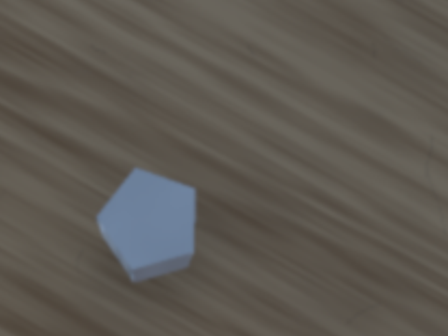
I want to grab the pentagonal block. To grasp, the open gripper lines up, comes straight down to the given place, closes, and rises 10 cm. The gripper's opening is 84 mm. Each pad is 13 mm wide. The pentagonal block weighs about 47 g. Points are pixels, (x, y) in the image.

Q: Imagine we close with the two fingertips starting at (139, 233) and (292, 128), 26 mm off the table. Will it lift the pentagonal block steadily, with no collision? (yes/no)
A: no
